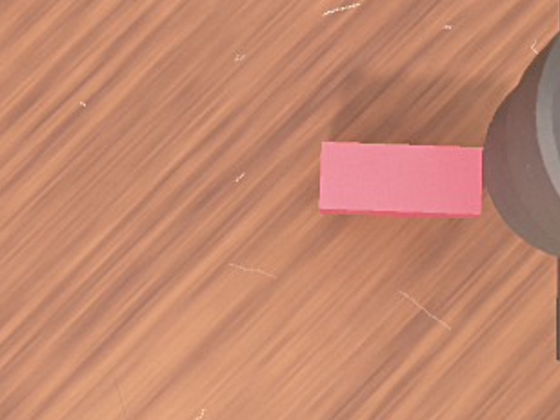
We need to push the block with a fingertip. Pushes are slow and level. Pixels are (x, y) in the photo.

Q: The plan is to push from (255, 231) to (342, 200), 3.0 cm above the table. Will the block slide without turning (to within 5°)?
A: Yes.
